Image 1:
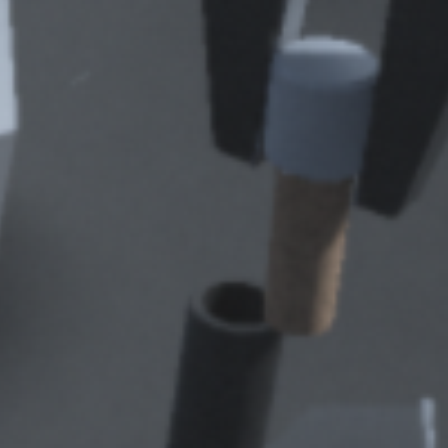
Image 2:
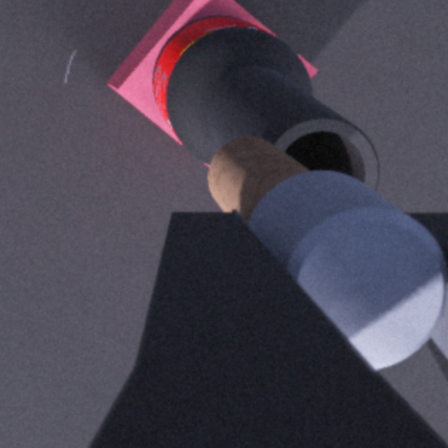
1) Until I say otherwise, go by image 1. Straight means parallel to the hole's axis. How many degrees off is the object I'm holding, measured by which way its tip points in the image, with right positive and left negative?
3°

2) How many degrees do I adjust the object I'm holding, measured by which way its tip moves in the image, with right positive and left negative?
-3°

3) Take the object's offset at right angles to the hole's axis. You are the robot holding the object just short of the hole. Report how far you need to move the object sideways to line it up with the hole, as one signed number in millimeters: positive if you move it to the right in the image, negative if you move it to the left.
-10 mm

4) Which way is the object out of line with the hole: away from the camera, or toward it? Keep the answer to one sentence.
It is out of line toward the camera.
